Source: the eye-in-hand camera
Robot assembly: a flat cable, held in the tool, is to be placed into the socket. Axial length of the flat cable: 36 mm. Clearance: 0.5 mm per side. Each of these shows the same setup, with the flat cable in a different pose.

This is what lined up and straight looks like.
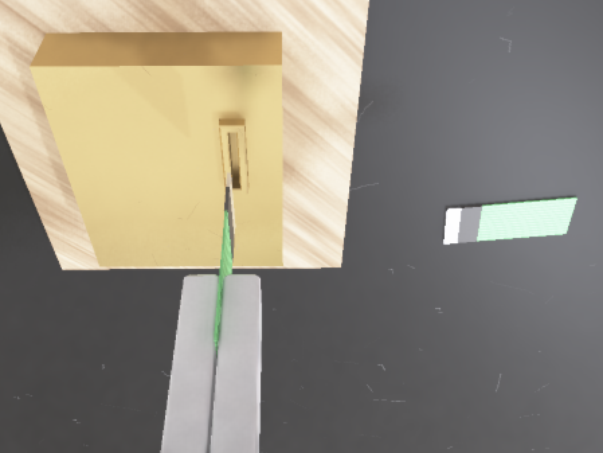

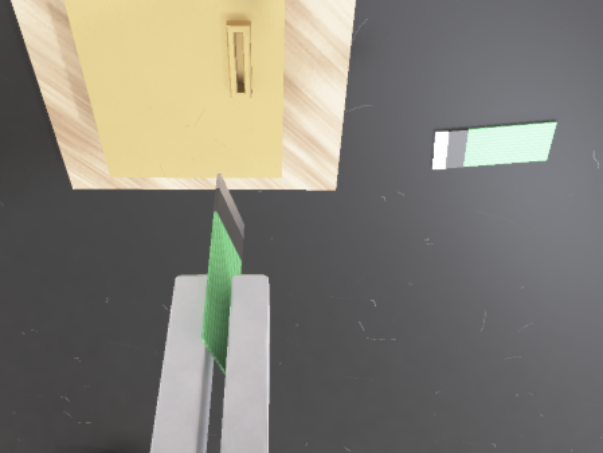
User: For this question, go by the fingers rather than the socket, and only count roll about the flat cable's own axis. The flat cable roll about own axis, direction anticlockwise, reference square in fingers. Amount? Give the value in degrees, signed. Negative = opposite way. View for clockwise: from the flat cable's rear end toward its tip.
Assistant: 14.3

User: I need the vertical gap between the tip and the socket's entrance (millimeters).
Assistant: 36 mm

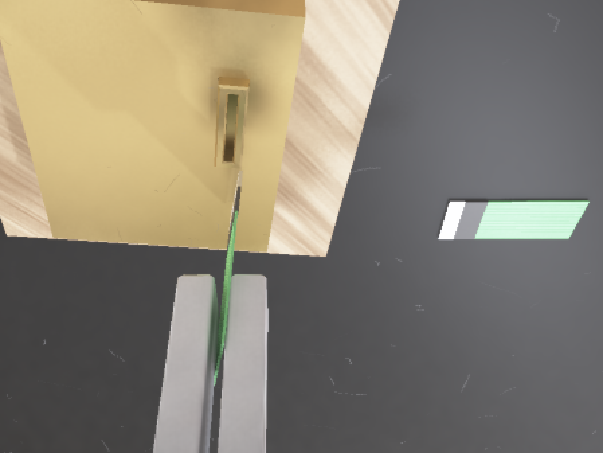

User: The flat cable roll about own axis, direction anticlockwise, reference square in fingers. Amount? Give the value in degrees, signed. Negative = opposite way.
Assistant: -10.1

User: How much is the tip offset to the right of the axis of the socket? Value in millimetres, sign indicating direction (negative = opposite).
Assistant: 2

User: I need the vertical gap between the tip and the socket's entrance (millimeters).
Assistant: 0 mm
